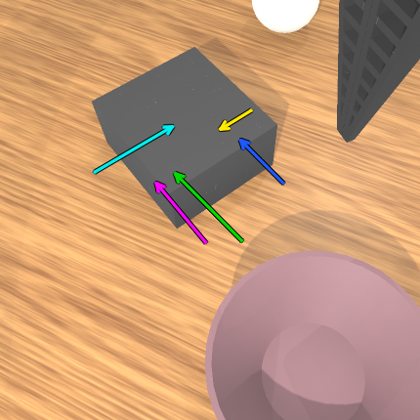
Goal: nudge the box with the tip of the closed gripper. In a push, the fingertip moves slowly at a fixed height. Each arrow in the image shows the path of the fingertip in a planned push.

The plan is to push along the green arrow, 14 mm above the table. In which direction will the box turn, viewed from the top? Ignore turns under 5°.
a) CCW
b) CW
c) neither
b
